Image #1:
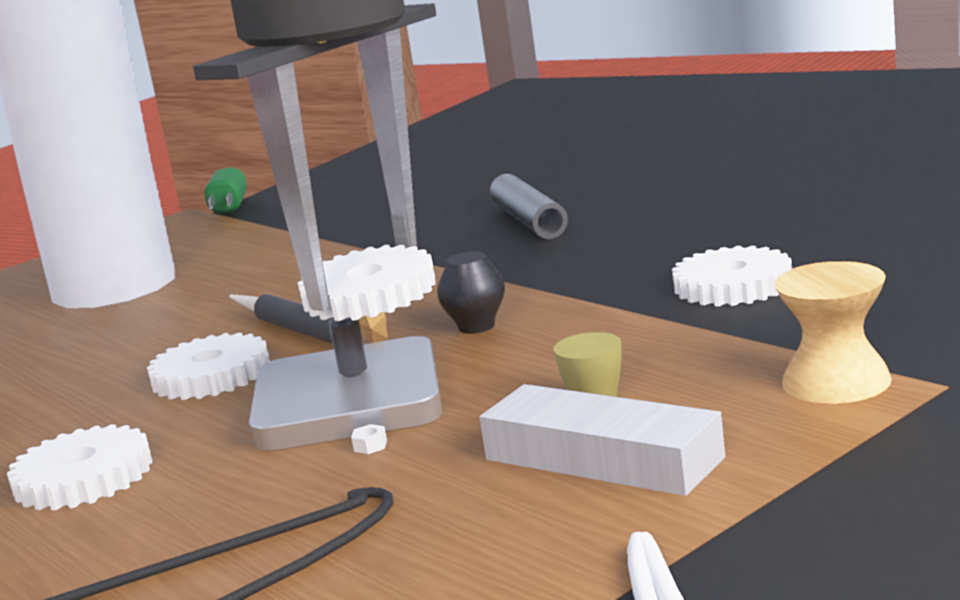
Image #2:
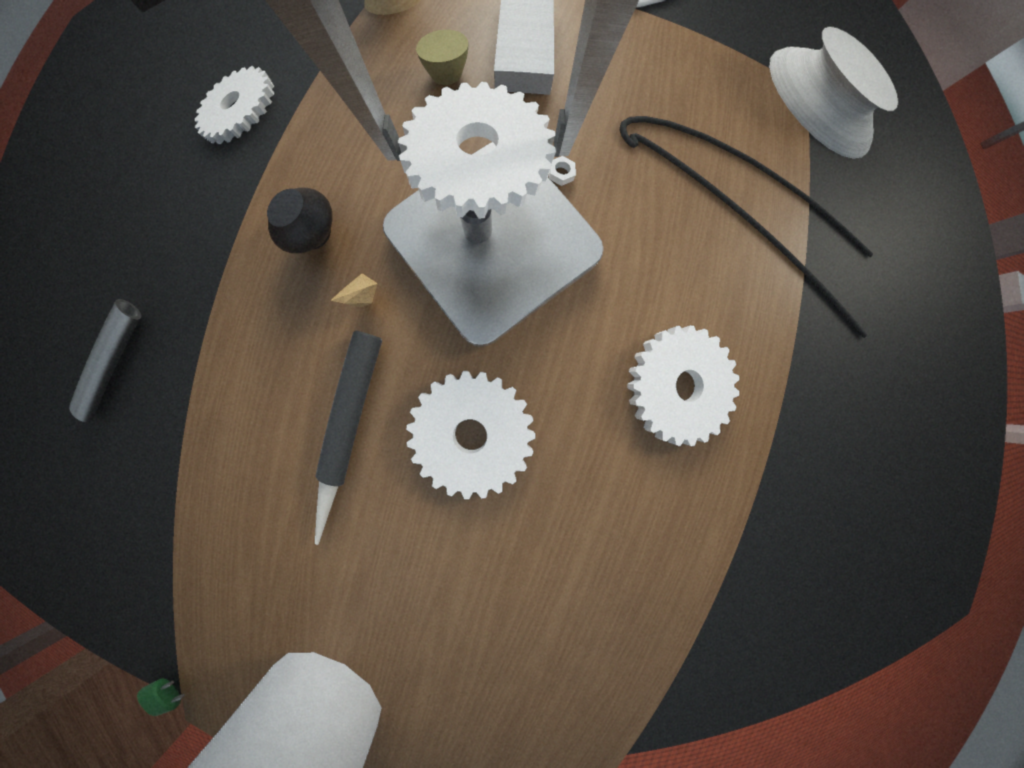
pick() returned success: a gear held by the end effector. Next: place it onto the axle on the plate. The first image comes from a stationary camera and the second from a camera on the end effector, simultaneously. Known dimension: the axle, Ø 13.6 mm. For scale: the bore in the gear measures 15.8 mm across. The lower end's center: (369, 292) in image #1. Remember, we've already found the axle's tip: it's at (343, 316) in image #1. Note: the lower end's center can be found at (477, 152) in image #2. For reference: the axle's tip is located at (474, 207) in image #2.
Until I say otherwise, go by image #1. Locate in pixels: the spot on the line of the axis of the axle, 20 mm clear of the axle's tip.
(335, 274)
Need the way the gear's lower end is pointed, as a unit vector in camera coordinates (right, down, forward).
[0.17, 0.91, 0.37]
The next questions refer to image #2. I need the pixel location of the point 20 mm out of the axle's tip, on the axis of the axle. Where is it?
(471, 185)
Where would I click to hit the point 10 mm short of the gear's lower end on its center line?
(477, 138)
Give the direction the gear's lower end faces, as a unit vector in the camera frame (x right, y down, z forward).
[-0.07, 0.00, 1.00]
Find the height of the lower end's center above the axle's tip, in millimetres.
13.3
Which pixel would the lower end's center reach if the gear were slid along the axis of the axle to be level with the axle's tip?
(478, 168)
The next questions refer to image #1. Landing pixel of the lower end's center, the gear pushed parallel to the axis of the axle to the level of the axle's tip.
(374, 320)
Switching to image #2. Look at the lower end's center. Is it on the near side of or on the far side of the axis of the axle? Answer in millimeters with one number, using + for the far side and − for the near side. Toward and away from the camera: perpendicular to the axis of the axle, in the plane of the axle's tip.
18.5
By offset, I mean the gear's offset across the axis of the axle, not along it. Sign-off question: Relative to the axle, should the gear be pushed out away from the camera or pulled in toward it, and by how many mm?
In toward the camera, 18.5 mm
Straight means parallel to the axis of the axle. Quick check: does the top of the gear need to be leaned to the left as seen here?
Yes.
